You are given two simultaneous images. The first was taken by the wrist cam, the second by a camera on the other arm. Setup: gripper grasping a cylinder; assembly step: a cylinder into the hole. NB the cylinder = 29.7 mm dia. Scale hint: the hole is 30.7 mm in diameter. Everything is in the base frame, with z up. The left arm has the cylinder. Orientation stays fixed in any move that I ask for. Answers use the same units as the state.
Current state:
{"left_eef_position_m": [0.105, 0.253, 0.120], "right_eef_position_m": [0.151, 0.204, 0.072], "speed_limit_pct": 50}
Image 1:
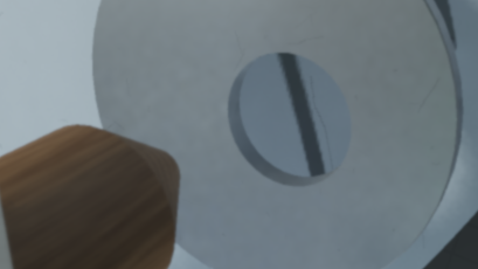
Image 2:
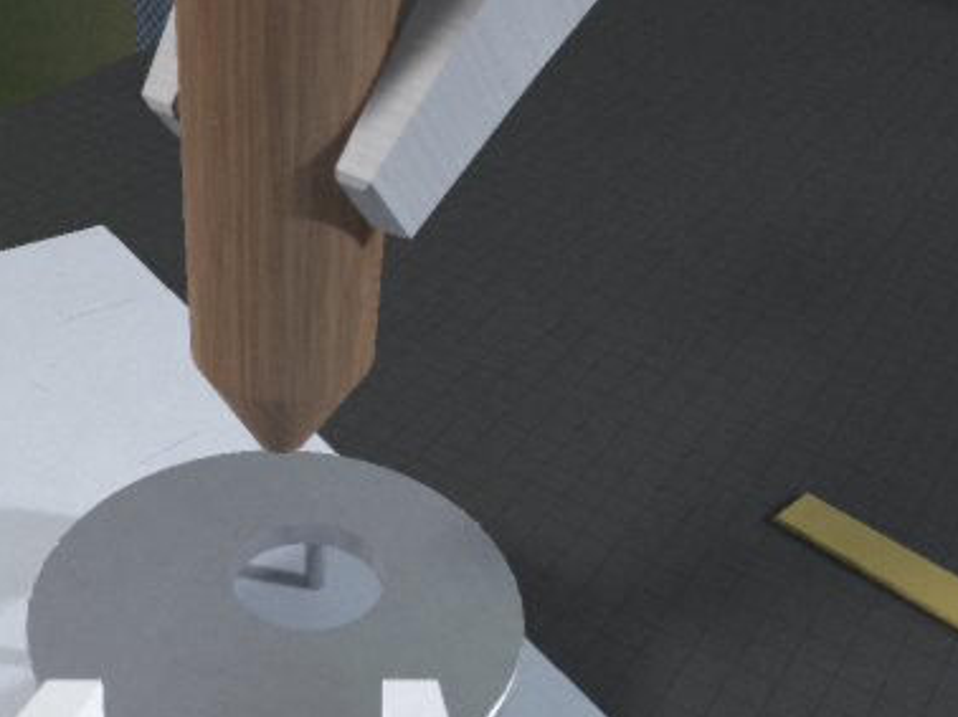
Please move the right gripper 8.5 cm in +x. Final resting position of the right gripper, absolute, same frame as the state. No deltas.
[0.236, 0.204, 0.072]
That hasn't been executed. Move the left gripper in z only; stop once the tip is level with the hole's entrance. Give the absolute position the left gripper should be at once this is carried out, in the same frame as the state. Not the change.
[0.105, 0.253, 0.082]
